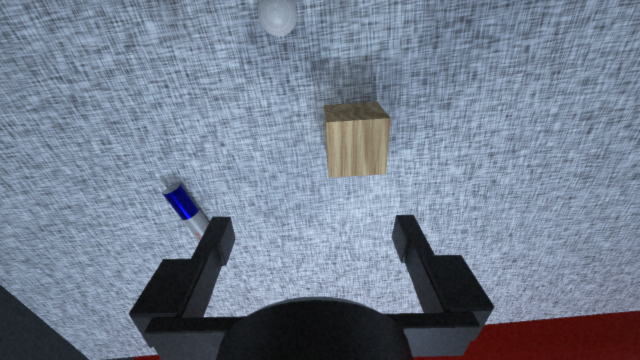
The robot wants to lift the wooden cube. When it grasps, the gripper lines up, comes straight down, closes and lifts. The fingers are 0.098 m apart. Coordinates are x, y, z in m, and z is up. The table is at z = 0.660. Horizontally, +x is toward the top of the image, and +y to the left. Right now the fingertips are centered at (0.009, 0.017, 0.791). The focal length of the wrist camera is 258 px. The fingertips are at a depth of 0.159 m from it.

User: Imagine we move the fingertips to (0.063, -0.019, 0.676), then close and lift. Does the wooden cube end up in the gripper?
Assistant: No.
